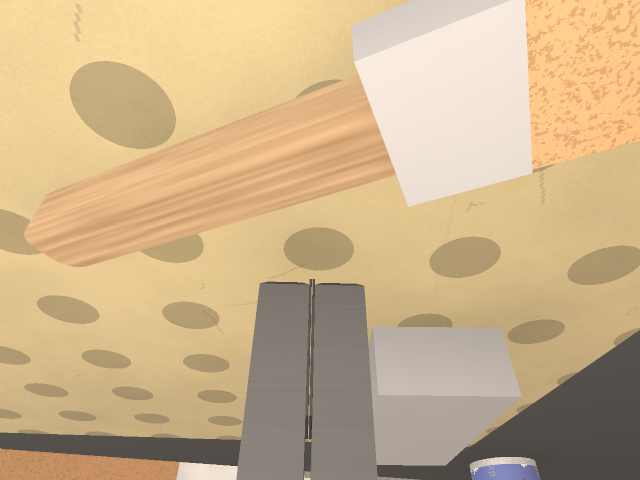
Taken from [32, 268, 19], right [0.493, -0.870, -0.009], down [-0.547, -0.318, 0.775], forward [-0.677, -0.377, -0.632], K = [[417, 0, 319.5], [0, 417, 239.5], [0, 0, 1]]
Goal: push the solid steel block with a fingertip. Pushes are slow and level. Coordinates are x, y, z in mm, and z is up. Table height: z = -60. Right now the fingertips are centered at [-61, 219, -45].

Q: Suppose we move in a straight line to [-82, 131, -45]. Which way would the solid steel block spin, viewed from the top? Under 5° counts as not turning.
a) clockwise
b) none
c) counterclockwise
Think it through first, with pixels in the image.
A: The push goes from [311, 298] to [475, 379].
In the image, it goes mostly right.
The center of mass is at [415, 408].
The push's line passes above the center of mass.
Pushing right, above the center of mass, turns it clockwise.
Answer: a

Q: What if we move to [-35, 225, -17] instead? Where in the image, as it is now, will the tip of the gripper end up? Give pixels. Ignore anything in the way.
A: [342, 351]

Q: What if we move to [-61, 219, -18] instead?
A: [309, 389]

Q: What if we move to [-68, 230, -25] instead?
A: [259, 365]

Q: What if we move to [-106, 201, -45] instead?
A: [295, 364]

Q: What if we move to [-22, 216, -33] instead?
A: [407, 269]
